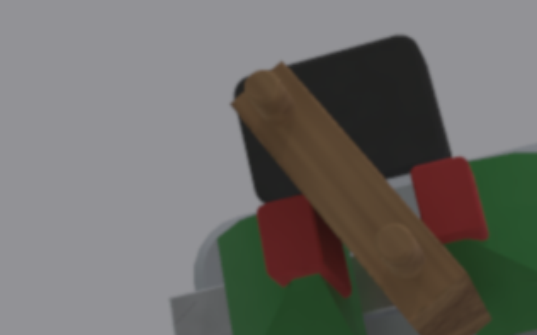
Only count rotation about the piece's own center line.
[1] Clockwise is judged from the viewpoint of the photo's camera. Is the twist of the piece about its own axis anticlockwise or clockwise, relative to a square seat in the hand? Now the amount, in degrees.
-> 27 deg anticlockwise

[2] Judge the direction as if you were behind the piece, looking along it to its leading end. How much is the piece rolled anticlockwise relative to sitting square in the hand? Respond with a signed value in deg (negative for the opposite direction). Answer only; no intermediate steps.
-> -27

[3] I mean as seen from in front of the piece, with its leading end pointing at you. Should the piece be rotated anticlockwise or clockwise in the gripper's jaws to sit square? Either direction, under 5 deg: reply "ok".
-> clockwise
